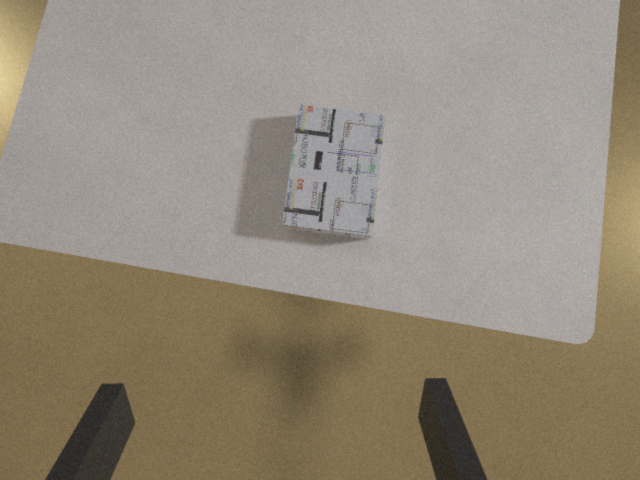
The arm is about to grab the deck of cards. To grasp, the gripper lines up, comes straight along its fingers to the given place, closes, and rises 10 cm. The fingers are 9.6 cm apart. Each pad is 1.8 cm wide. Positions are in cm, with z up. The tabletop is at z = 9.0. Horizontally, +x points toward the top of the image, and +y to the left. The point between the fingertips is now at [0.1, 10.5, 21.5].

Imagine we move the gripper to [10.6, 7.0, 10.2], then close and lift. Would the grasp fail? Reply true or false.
false

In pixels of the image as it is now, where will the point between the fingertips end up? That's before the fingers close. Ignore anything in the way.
[345, 184]

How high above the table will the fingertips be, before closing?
1.2 cm

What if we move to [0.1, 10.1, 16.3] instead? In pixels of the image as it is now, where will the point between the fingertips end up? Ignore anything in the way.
[293, 367]

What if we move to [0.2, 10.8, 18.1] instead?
[277, 372]

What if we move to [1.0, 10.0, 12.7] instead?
[298, 338]

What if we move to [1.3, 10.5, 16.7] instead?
[285, 341]
